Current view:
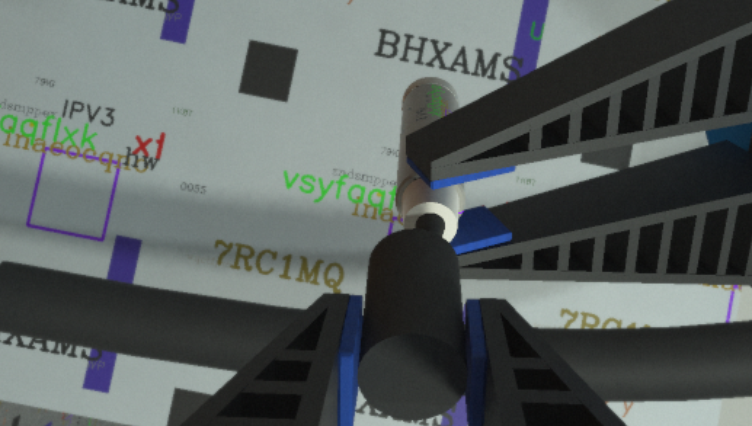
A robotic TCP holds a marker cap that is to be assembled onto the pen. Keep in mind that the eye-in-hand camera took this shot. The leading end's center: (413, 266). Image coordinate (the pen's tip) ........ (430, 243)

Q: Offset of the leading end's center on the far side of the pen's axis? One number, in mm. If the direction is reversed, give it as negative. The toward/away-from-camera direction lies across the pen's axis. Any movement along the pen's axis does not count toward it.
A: 0.2
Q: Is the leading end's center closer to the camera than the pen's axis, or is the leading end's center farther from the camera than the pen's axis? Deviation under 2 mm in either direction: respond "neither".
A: neither
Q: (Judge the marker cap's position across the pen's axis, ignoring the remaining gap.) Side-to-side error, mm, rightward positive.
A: -3.5 mm
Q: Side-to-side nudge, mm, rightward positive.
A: 3.5 mm
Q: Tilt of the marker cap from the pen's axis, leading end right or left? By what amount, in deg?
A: Left, 1 degree
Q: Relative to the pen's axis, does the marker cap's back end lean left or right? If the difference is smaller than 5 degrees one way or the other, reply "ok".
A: ok
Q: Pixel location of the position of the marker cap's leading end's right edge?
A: (459, 267)
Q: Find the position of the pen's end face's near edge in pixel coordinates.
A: (430, 235)
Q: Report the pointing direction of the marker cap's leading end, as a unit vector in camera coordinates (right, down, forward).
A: [0.01, -0.42, 0.91]
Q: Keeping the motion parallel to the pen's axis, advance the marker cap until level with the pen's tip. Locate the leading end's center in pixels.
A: (414, 243)
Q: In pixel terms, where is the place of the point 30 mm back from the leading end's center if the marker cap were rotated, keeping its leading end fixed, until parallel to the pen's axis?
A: (410, 362)
